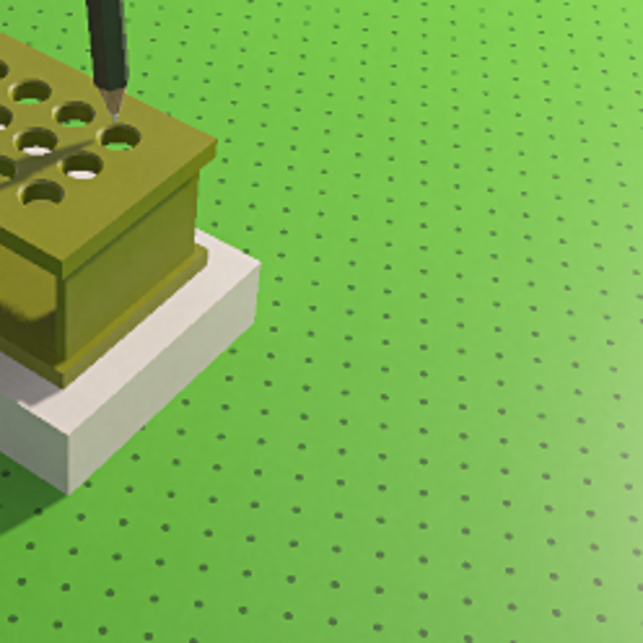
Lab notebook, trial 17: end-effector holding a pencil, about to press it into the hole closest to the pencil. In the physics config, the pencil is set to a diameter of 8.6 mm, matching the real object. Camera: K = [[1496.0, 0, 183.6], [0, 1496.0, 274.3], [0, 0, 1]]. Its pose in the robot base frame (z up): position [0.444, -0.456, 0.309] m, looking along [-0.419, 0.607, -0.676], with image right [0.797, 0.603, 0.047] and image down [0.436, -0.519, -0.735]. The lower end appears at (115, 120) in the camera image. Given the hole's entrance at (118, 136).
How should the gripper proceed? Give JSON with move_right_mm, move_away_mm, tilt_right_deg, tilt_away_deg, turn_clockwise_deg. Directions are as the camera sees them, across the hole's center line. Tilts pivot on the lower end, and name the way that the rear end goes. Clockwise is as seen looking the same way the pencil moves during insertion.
{"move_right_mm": 0.8, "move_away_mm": -1.6, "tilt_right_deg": 5, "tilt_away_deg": -1, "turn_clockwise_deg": 0}
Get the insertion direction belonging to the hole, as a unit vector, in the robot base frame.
[0.00, 0.00, -1.00]
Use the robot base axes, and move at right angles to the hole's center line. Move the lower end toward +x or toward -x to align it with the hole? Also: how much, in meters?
+x, 0.0016 m
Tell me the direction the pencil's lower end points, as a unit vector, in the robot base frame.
[0.08, 0.04, -1.00]
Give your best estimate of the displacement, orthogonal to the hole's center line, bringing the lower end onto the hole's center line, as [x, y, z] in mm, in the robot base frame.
[1.6, -0.7, 0.0]
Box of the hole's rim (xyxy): [99, 124, 138, 148]
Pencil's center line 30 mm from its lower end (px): (105, 7)
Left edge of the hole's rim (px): (99, 136)
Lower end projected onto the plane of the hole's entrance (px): (115, 132)
